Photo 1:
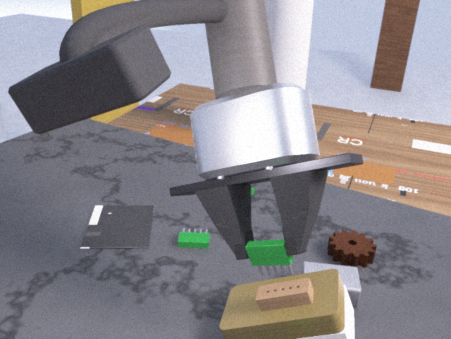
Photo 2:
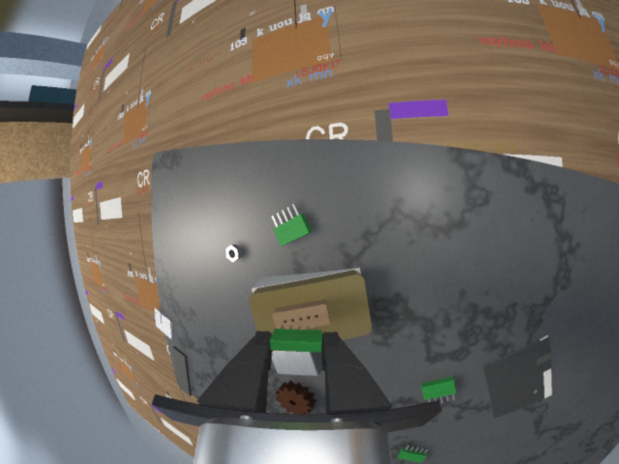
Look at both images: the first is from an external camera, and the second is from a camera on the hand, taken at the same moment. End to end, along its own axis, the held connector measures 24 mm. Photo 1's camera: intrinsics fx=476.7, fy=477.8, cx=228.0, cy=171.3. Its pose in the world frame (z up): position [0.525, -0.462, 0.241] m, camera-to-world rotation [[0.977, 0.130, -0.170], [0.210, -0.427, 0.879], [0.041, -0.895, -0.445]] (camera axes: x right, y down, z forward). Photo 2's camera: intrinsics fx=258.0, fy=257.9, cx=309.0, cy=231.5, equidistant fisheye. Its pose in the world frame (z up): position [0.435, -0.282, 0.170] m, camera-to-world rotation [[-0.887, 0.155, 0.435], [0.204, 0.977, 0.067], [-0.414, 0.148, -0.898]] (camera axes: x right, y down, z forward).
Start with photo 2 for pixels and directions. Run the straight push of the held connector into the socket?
Not yet. Roll the held connector 12° counterclockwise, as seen from its rear end. Then guide it straight in.
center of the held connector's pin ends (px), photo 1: (277, 274)
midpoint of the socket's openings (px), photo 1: (282, 288)
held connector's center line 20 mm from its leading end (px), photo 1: (267, 248)
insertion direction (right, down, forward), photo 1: [0.35, 0.87, 0.34]
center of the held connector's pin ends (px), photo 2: (299, 326)
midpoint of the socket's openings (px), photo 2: (300, 319)
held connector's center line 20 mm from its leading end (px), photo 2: (296, 343)
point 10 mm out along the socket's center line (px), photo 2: (300, 325)
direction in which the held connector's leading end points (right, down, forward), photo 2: [0.05, -0.08, 1.00]
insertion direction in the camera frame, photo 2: [0.02, -0.07, 1.00]
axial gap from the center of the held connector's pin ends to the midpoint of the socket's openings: 11.4 mm
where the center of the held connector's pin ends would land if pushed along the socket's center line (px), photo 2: (300, 319)
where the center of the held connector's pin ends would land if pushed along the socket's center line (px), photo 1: (282, 288)
